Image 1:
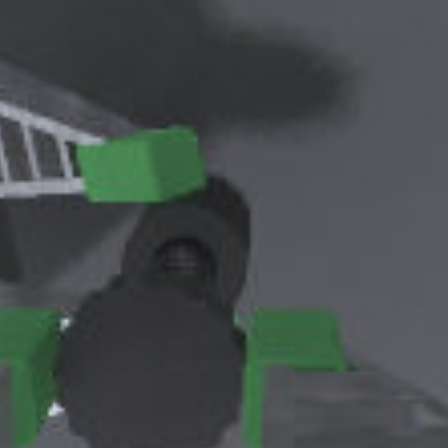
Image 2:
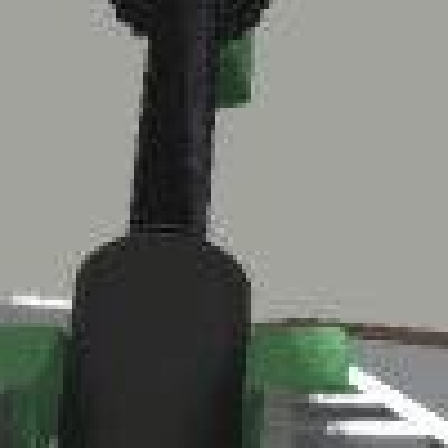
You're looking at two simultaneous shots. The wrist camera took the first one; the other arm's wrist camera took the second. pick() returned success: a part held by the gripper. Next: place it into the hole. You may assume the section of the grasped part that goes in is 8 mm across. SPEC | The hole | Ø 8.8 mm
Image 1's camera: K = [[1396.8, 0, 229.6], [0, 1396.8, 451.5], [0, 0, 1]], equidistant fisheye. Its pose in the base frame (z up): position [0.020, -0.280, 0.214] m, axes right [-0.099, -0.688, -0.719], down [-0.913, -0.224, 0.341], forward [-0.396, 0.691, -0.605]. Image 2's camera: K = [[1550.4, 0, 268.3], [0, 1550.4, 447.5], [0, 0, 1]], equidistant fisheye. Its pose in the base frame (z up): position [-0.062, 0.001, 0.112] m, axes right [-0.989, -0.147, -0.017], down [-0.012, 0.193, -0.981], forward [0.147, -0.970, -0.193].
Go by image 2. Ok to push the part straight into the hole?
Yes. It's lined up and straight, so push it straight in.
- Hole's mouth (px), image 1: (183, 268)
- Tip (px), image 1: (181, 275)
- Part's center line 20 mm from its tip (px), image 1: (170, 311)
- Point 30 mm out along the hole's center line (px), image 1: (166, 322)
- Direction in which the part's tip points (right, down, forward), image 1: [0.03, -0.33, 0.94]
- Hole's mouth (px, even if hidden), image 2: (163, 291)
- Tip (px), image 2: (166, 252)
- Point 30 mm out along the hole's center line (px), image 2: (180, 77)
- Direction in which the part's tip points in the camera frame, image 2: [-0.02, 0.83, -0.56]
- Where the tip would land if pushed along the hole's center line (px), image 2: (163, 291)
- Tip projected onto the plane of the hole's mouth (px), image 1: (183, 268)
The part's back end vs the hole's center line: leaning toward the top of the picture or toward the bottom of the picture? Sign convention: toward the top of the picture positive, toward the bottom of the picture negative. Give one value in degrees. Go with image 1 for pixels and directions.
0
